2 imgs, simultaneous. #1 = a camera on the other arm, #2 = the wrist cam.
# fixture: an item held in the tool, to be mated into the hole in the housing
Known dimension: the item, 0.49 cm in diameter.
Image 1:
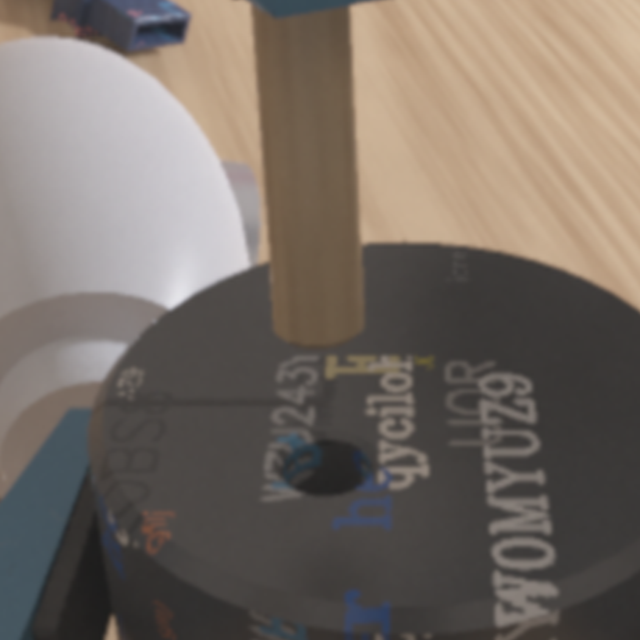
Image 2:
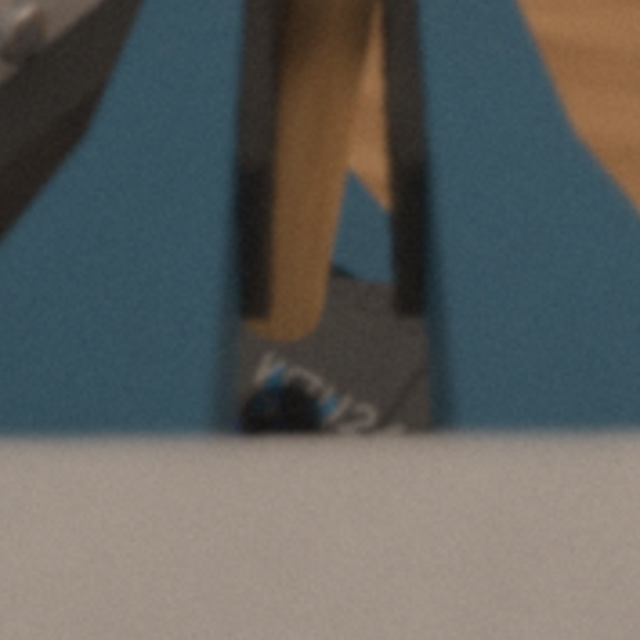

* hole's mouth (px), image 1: (326, 462)
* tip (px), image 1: (319, 333)
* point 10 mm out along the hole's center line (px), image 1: (320, 316)
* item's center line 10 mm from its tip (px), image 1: (309, 157)
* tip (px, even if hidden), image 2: (279, 312)
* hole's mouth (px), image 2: (281, 414)
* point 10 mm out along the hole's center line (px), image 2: (278, 300)
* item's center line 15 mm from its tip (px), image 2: (308, 134)
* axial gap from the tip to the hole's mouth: 8.9 mm
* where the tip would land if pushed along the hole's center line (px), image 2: (281, 413)
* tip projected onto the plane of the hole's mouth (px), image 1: (325, 462)
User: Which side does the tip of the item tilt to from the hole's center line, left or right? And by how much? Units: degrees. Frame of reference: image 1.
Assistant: 1.0° right
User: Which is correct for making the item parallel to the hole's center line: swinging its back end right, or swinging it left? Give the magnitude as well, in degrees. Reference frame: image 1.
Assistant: 1.0° right
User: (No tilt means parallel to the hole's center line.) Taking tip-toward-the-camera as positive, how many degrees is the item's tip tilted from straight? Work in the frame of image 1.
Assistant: 7.9 degrees
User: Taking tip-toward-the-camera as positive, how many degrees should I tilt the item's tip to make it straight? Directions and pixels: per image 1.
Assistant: -7.9 degrees
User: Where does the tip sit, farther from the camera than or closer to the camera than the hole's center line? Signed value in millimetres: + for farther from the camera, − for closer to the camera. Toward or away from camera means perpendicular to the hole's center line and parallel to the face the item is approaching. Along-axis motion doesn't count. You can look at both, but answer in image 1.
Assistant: 0.0
